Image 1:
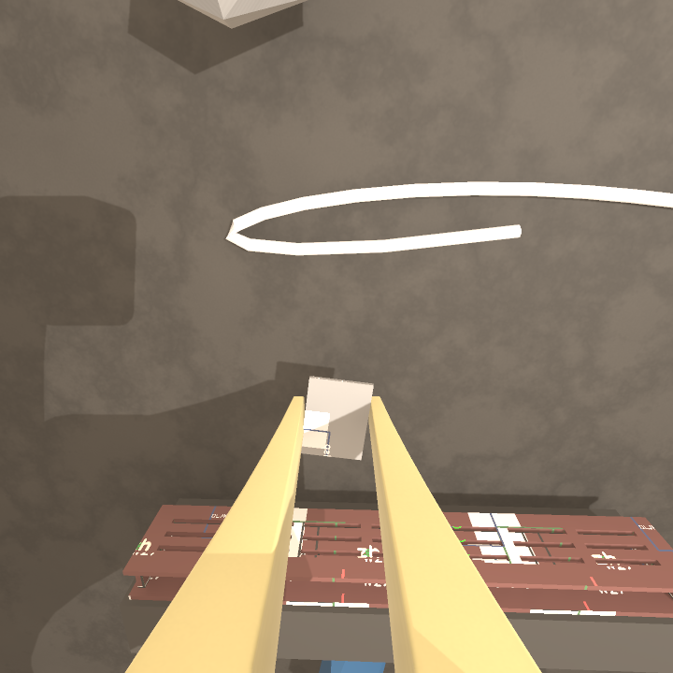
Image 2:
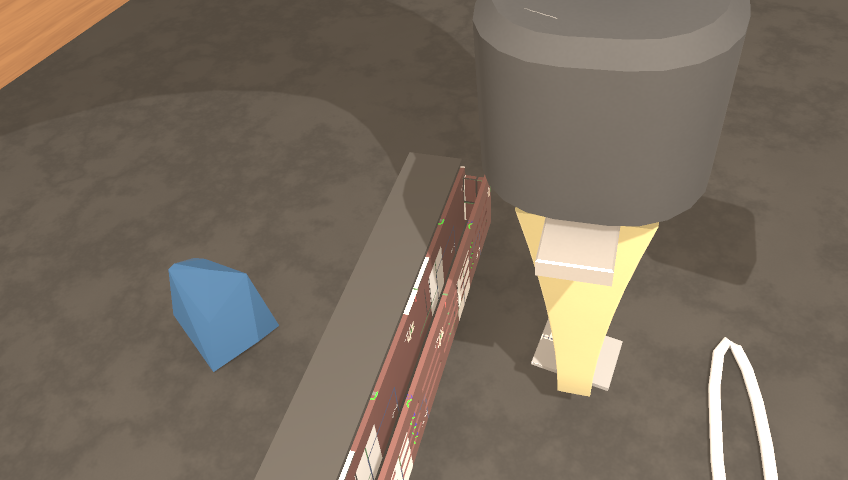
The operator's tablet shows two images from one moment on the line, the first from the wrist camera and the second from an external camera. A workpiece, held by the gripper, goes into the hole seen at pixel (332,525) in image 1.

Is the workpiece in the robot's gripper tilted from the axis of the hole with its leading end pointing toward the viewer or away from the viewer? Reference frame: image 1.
toward
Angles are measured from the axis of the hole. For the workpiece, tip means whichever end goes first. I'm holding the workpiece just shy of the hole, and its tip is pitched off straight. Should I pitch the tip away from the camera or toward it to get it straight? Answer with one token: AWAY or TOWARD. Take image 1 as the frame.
AWAY
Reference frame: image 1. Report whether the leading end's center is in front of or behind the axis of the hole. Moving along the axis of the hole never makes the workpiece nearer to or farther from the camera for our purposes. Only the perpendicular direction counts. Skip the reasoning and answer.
in front
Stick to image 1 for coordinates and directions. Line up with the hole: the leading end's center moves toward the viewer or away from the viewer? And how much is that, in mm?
away, 3.8 mm
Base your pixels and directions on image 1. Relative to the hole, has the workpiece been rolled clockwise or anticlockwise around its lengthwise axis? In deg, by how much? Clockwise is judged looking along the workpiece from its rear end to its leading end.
anticlockwise, 2 deg
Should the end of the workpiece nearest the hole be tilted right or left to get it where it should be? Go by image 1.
right
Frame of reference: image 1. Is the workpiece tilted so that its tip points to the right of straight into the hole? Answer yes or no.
no
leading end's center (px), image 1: (330, 455)
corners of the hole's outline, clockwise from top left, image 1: (304, 522), (360, 523), (360, 528), (304, 526)
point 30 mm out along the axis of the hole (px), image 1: (332, 467)
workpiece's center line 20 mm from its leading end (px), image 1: (337, 409)
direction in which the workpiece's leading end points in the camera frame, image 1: [-0.13, 0.95, 0.28]
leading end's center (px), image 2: (540, 340)
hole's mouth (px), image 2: (451, 329)
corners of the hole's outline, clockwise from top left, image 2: (458, 306), (458, 309), (444, 353), (444, 350)
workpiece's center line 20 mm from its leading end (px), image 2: (586, 355)
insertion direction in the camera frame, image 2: [-0.96, -0.15, 0.25]
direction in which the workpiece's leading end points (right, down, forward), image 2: [-0.92, -0.29, 0.28]
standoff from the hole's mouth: 38.7 mm
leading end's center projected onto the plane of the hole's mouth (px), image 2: (451, 323)
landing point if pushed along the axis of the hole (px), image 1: (331, 532)
